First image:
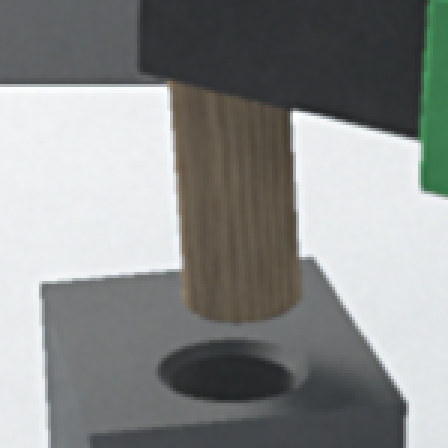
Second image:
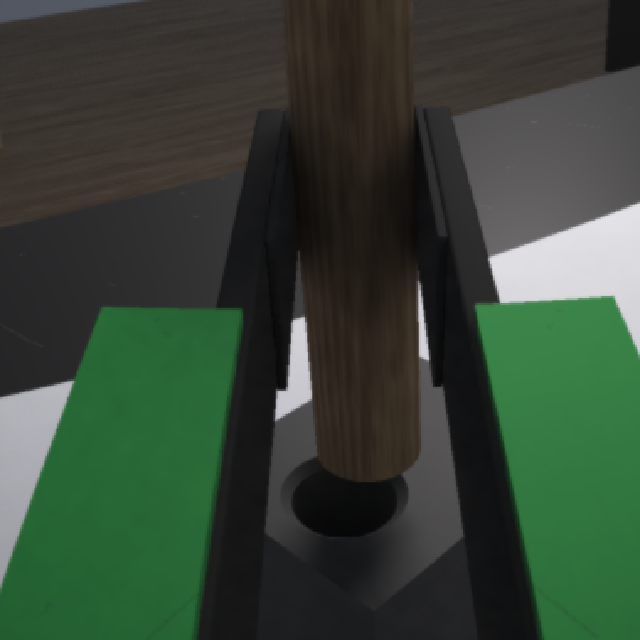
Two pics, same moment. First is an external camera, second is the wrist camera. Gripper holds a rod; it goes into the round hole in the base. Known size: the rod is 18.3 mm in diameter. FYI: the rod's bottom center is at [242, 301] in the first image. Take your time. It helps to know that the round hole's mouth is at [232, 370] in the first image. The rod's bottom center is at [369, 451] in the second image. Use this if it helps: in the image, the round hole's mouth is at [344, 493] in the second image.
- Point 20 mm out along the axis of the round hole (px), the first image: [229, 250]
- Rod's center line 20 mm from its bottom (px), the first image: [235, 180]
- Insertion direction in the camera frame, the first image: [0.07, 0.93, 0.36]
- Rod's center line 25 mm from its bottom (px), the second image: [362, 336]
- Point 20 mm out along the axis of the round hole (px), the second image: [340, 411]
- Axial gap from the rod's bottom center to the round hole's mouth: 9.7 mm
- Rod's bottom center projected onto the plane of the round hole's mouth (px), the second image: [369, 489]
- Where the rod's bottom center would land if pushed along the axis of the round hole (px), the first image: [244, 358]
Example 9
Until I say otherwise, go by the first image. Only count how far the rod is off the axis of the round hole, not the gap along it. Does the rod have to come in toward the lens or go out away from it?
in
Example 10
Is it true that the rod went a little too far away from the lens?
Yes
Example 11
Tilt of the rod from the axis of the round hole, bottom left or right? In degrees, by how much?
2 degrees right
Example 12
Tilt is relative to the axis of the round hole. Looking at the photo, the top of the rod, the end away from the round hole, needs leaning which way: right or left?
right
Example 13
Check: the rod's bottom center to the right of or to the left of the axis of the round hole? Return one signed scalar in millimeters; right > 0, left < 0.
1.9
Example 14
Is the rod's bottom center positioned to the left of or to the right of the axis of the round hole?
Right
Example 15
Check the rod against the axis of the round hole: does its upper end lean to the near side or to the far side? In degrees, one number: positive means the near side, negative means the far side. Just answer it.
0
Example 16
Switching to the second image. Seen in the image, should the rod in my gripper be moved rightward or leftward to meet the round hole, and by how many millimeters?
Leftward, 4.7 mm
